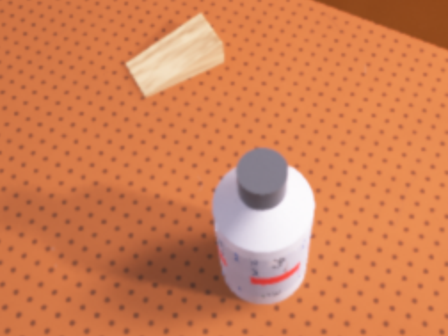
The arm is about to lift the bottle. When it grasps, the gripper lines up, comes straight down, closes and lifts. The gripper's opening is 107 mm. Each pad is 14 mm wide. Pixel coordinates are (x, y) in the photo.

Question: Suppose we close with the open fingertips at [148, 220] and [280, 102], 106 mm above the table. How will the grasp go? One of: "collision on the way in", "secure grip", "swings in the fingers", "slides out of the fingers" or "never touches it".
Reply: never touches it
